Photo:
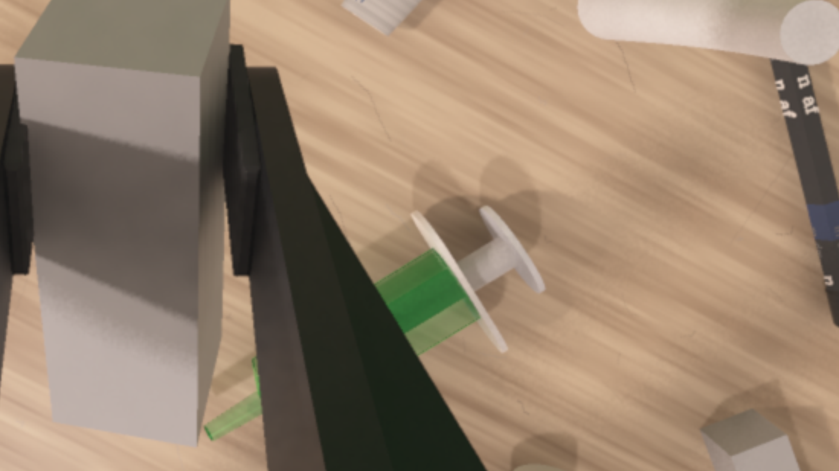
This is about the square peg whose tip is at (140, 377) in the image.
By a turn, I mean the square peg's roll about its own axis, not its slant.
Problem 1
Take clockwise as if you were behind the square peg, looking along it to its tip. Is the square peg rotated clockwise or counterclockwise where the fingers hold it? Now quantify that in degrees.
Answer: Clockwise, 13°
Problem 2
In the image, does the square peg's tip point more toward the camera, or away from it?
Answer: Away
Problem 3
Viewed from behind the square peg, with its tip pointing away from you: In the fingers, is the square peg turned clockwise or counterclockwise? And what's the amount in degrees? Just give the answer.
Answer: Clockwise, 13°
